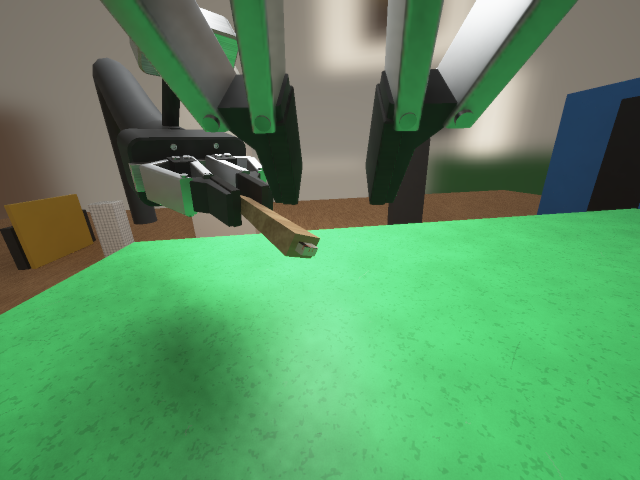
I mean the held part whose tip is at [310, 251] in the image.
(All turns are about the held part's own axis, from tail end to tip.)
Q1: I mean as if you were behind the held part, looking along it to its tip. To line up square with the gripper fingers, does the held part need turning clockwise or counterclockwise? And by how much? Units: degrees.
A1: Clockwise, 24 degrees
